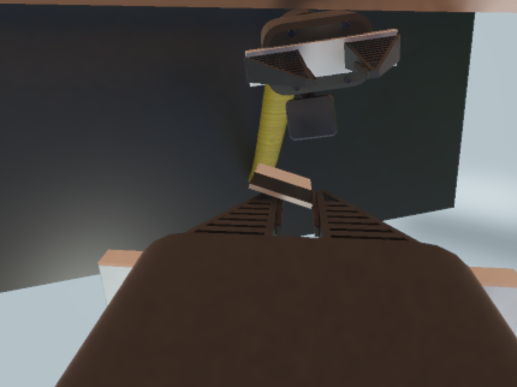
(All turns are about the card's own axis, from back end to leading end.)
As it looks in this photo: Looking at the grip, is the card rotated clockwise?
Yes
